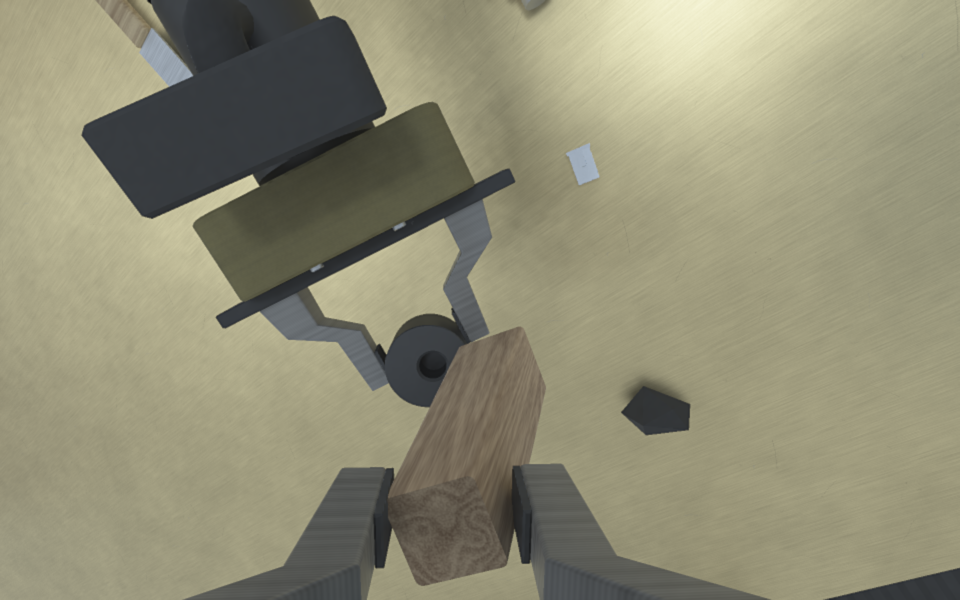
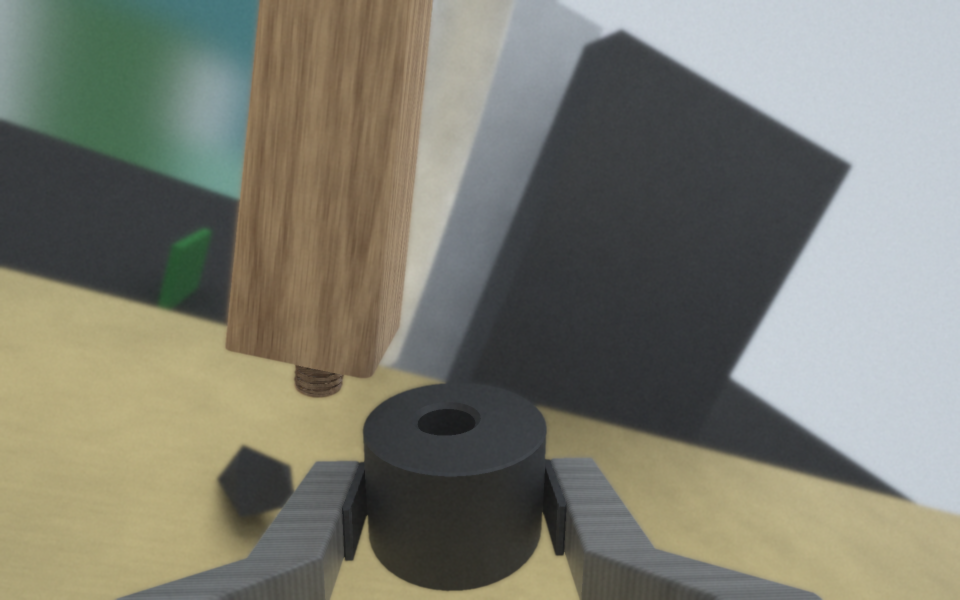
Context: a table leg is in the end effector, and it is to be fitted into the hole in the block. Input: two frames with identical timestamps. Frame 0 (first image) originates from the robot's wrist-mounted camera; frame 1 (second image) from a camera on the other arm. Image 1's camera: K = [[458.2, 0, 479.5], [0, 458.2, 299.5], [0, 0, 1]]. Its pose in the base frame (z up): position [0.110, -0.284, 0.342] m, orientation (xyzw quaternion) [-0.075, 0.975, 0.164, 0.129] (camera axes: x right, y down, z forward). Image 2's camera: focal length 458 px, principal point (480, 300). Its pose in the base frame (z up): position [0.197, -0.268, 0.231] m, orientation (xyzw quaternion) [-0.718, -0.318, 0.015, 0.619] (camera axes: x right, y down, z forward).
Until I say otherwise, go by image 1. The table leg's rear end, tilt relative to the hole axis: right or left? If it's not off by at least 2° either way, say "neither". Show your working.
Leading end at (504, 359)
50 mm back along its center line: (487, 408)
If it were straight, that would be at (524, 411)
The difference has a component of 36.0 px left
At about 3.38 px/mm, that's 36.0 / 3.38 = 10.7 mm
Its rear end leans asin(10.7 / 50) = 12° that way, so its leading end points right
Answer: left
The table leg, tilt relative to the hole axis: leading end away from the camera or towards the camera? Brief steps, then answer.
Leading end at (504, 359)
50 mm back along its center line: (487, 408)
If it were straight, that would be at (524, 411)
The difference has a component of 6.1 px towards the camera
At about 3.18 px/mm, that's 6.1 / 3.18 = 1.9 mm
Its rear end leans asin(1.9 / 50) = 2° that way, so its leading end points away from the camera
Answer: away
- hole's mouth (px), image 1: (432, 366)
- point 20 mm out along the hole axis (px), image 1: (430, 384)
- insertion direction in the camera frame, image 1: [-0.06, -0.18, 0.98]
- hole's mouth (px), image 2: (446, 417)
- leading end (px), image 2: (318, 385)
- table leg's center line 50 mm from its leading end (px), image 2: (343, 140)
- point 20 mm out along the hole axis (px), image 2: (445, 318)
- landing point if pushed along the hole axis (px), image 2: (319, 395)
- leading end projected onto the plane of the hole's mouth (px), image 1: (504, 358)
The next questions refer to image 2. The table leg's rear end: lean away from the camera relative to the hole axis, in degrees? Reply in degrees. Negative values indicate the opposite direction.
-8
